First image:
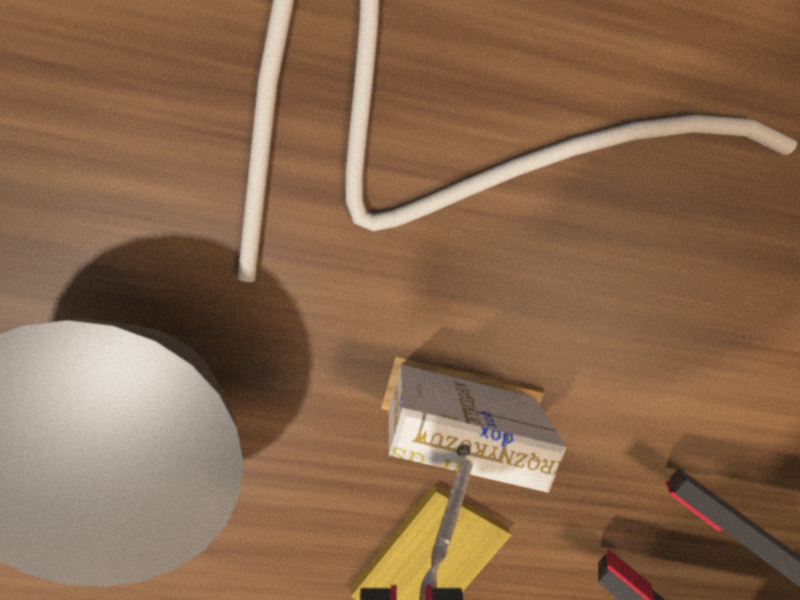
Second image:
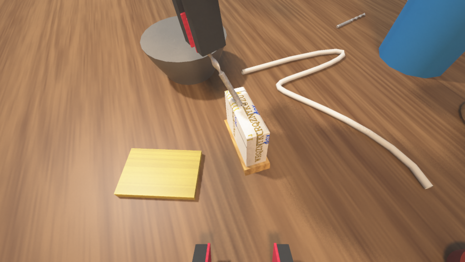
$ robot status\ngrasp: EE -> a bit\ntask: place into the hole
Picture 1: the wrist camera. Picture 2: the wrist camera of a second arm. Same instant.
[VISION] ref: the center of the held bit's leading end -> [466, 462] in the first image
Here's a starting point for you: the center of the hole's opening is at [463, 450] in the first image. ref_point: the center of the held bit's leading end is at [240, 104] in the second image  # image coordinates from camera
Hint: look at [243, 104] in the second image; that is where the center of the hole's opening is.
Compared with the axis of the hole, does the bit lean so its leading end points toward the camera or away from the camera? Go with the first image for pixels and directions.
toward

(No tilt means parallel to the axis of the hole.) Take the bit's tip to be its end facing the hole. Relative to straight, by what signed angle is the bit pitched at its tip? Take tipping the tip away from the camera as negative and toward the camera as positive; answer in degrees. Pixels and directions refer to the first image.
+13°

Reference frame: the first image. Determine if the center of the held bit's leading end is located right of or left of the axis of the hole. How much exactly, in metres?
right, 0.0001 m

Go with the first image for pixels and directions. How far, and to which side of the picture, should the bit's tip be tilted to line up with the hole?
24° to the left

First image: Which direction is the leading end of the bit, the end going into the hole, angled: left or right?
right

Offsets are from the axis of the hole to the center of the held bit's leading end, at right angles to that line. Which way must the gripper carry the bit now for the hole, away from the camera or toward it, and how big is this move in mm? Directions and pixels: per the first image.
Toward the camera, 3.1 mm.
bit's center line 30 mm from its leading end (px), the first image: [438, 554]
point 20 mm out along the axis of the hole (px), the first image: [474, 491]
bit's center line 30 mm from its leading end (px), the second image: [218, 68]
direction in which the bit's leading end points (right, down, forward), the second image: [0.47, 0.66, 0.58]
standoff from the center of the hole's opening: 0.0018 m
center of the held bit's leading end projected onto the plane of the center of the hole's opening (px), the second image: [240, 106]
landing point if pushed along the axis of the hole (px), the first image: [466, 459]

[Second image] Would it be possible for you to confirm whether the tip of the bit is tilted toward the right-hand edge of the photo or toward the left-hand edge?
It is tilted toward the right-hand edge.

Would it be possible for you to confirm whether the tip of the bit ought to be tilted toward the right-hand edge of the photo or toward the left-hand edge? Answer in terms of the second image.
It ought to be tilted toward the left-hand edge.
